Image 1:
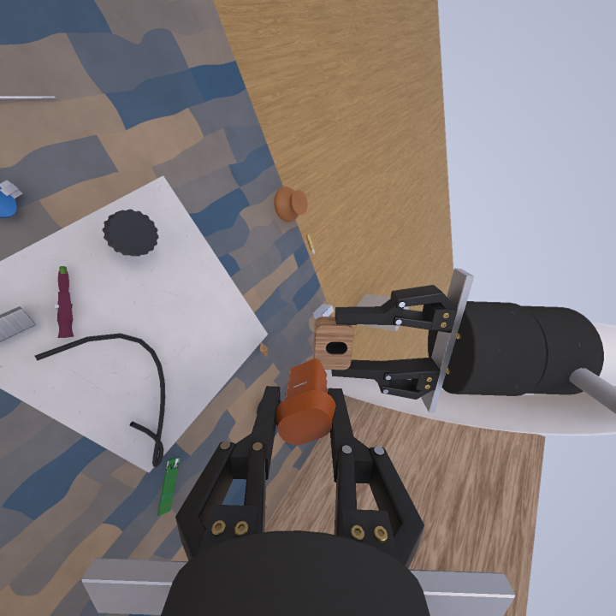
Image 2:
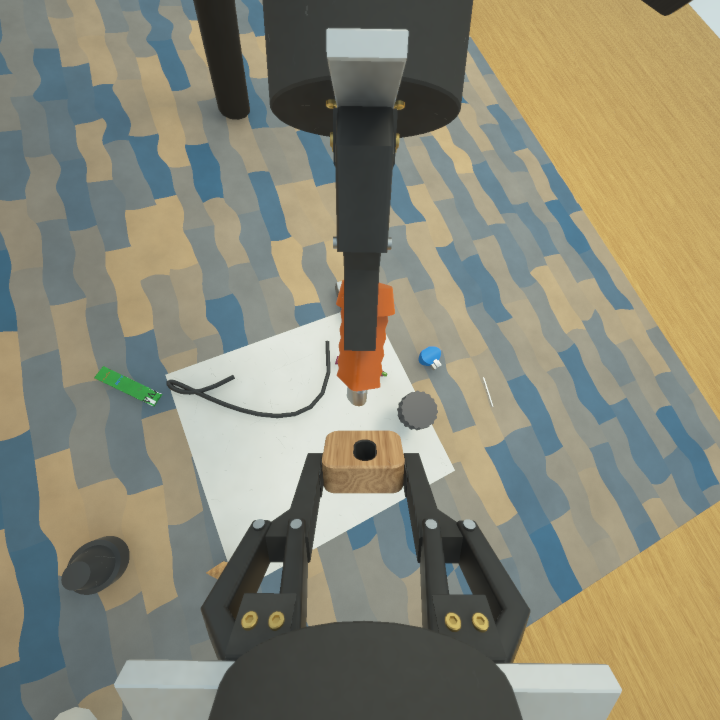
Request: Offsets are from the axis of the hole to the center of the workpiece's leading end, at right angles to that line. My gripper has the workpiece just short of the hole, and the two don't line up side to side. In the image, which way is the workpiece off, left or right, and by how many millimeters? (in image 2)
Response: Left, 4.6 mm
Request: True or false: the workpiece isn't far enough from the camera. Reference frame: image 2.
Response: False
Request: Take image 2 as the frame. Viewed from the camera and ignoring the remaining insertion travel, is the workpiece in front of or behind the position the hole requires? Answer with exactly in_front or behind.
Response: behind
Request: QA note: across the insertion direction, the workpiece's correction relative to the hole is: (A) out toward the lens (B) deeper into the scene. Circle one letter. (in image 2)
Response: A
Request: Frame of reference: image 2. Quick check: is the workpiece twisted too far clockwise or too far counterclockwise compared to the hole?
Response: counterclockwise
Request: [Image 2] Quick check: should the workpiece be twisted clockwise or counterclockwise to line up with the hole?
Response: clockwise
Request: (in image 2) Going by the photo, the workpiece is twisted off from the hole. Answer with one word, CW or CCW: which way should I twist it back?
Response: CW
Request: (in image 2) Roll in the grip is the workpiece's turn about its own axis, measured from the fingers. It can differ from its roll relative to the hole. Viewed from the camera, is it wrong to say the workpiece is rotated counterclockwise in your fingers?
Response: No
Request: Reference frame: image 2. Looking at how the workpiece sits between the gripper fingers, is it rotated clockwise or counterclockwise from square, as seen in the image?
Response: Counterclockwise
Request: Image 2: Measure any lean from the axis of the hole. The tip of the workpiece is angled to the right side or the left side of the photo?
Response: It is angled to the left side.
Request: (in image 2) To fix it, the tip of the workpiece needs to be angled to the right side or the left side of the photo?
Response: It needs to be angled to the right side.
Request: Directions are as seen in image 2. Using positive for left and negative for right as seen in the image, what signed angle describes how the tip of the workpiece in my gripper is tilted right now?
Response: 5.3°
